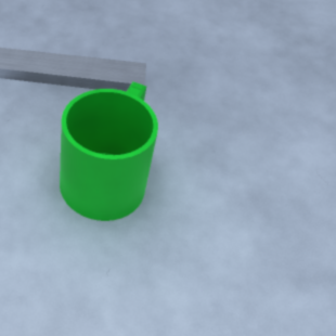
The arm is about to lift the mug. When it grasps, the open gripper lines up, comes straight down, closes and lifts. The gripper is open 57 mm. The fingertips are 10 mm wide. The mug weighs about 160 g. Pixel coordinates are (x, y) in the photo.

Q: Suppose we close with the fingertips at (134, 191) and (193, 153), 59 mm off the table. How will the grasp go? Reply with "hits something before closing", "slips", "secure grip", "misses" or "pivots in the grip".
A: misses
